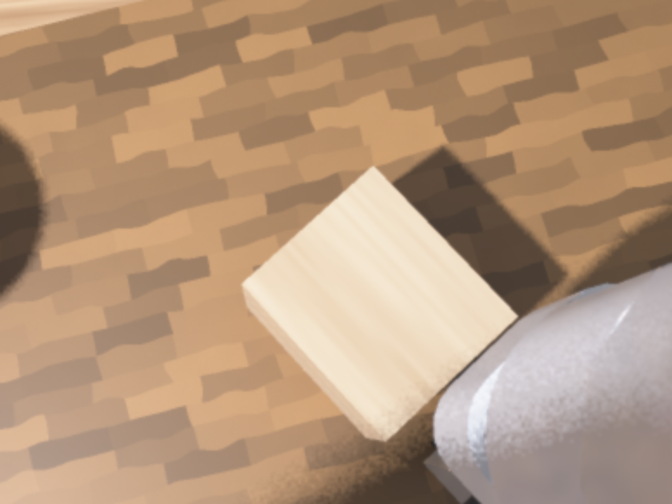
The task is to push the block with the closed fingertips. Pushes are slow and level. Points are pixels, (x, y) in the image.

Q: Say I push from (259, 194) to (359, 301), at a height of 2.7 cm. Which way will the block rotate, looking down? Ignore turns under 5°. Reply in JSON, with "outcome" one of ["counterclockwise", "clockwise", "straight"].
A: {"outcome": "straight"}
